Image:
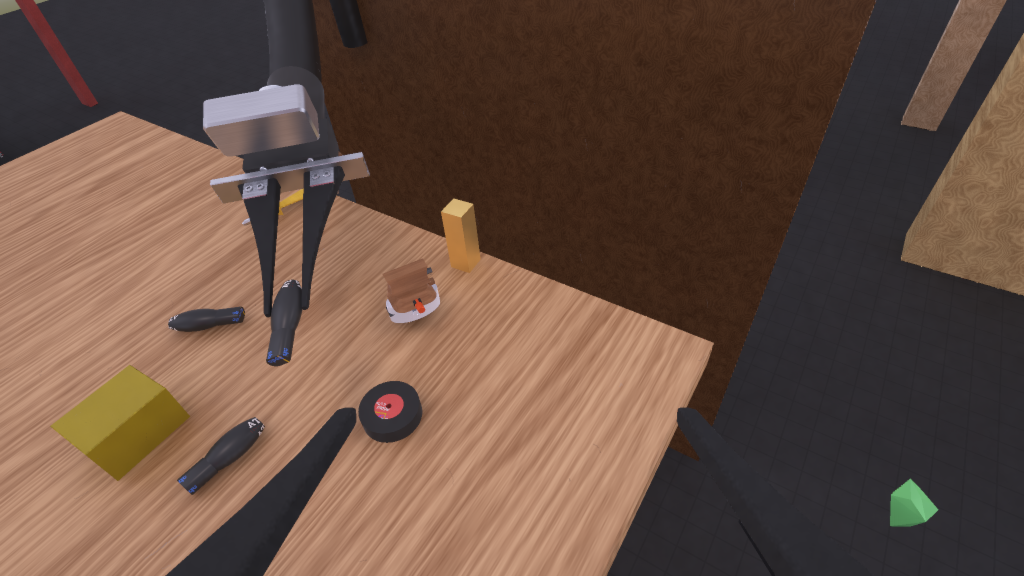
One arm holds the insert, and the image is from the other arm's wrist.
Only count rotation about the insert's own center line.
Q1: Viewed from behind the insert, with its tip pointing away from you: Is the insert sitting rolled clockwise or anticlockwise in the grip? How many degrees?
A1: clockwise, 24°
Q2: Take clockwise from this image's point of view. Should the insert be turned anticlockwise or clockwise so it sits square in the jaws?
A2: clockwise
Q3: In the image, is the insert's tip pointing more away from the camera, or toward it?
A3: toward
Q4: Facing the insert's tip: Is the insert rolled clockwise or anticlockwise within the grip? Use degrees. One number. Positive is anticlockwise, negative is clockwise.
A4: 24
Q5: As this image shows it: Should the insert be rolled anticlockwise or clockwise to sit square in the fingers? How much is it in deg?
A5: clockwise, 24°
